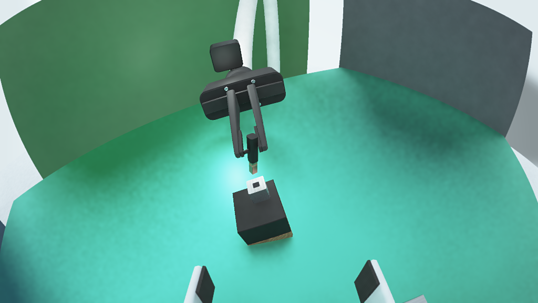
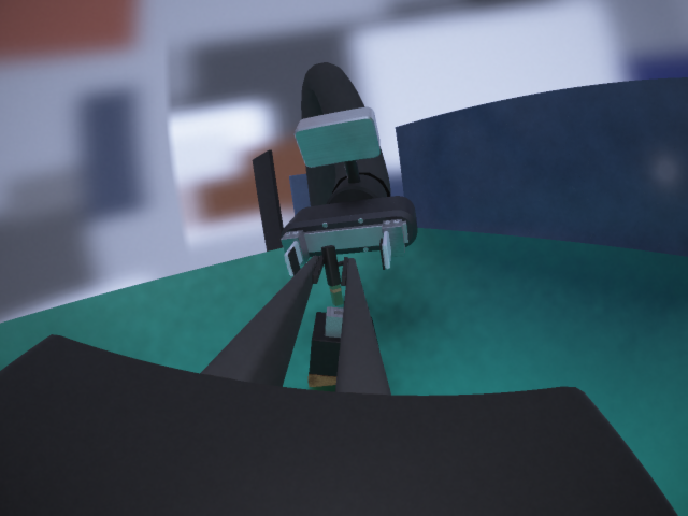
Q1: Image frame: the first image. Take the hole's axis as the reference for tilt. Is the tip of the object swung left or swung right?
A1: It's swung left.
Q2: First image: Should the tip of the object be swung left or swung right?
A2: It should be swung right.
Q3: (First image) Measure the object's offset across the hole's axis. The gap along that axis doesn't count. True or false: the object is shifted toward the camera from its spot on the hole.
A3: False
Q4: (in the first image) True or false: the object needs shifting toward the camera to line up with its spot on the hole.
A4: True
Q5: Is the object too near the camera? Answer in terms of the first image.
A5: No
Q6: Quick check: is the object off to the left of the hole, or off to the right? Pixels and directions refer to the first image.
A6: It's off to the right.
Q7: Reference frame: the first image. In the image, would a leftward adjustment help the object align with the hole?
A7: Yes
